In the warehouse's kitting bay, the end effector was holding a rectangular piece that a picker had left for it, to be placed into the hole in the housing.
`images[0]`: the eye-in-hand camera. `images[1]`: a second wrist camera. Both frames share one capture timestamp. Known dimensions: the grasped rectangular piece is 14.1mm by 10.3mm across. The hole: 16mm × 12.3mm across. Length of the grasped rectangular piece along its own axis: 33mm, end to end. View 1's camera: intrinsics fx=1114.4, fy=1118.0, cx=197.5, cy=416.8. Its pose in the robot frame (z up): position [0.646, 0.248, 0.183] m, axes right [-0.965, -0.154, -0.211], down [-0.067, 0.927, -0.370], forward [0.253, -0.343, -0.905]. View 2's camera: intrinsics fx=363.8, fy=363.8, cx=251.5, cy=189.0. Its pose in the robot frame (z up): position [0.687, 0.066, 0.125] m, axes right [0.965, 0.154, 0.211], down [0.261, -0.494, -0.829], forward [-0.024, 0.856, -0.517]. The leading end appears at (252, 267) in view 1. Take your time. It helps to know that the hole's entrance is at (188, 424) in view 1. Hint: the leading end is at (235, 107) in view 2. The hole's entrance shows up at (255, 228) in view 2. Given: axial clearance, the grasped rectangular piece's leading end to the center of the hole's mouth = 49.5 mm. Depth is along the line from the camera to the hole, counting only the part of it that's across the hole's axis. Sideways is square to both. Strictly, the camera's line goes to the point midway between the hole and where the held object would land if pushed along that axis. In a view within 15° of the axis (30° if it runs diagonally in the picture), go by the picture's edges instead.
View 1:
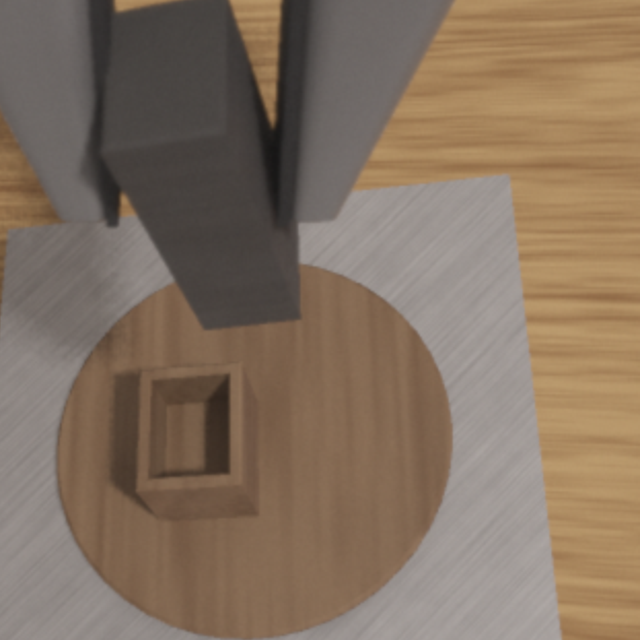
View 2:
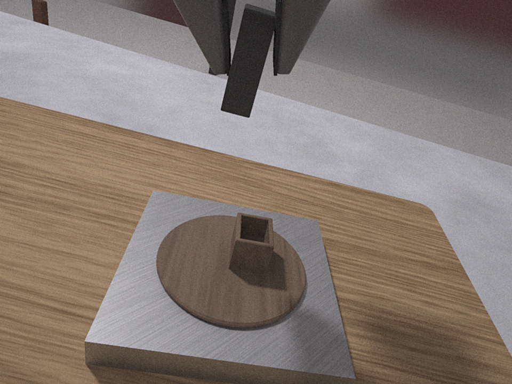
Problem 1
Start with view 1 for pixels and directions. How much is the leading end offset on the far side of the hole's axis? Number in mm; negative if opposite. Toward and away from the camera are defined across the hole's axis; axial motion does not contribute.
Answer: -9.7
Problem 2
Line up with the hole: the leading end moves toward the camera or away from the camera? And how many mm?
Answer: away, 9.7 mm
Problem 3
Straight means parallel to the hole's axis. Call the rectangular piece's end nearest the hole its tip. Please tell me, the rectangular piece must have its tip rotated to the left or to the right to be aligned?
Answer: To the left.
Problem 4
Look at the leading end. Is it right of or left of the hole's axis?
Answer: right
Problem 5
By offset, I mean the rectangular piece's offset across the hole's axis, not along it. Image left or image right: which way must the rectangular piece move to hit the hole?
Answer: Image left
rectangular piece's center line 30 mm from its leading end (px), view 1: (172, 89)
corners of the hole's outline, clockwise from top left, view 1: (150, 379), (228, 372), (228, 472), (147, 477)
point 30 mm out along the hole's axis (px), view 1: (136, 338)
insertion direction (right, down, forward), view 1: [0.21, 0.37, 0.90]
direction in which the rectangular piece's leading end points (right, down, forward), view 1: [0.26, 0.37, 0.89]
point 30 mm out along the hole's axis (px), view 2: (272, 168)
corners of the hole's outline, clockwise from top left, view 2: (241, 214), (268, 219), (269, 243), (240, 238)
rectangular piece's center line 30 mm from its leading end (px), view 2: (258, 19)
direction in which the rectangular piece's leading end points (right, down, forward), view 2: [-0.26, 0.82, 0.51]
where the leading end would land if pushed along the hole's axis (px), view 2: (214, 217)
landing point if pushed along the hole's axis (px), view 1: (309, 434)
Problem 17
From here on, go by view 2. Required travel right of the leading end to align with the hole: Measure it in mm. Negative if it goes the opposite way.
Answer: 18.3
